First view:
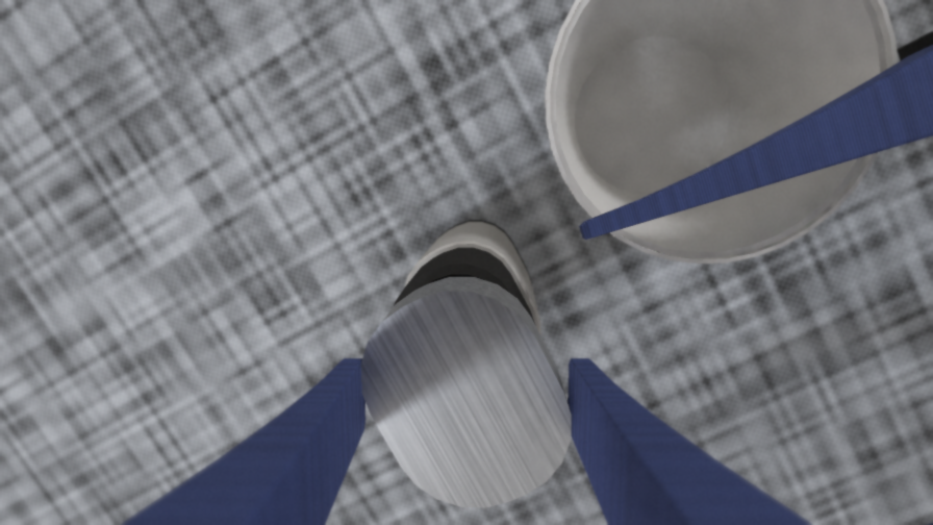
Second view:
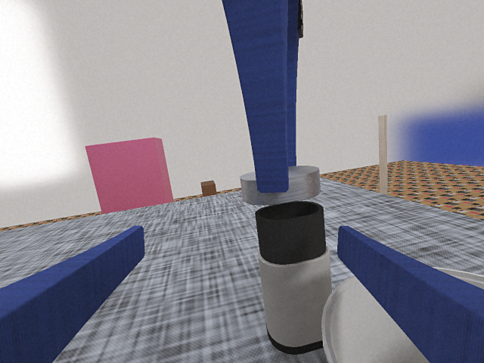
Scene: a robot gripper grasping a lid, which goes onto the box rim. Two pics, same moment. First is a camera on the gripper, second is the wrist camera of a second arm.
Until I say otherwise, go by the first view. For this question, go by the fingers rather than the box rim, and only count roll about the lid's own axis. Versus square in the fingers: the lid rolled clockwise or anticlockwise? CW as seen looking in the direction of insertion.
Anticlockwise
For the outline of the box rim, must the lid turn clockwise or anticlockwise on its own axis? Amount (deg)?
1° anticlockwise
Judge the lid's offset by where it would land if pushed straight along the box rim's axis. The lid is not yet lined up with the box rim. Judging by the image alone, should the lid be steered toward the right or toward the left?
Toward the left
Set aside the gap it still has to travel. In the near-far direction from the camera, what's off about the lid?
It's too far from the camera.
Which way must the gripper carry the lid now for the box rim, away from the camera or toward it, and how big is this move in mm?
Toward the camera, 3 mm.
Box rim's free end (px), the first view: (465, 346)
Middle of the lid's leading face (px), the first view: (469, 376)
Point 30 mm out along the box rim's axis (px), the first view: (453, 408)
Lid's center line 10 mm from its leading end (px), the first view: (466, 398)
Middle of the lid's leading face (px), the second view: (280, 194)
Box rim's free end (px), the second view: (288, 210)
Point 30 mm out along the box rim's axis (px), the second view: (283, 155)
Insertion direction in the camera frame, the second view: [0.13, 0.97, 0.19]
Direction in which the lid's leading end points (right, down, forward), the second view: [0.13, 0.97, 0.19]
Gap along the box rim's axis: 9 mm
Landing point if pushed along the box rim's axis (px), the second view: (282, 211)
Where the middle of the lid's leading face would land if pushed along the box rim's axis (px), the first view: (472, 360)
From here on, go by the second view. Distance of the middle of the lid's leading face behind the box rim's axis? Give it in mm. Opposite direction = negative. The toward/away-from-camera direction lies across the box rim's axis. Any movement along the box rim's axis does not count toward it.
-1
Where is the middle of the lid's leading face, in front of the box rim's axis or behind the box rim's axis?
In front
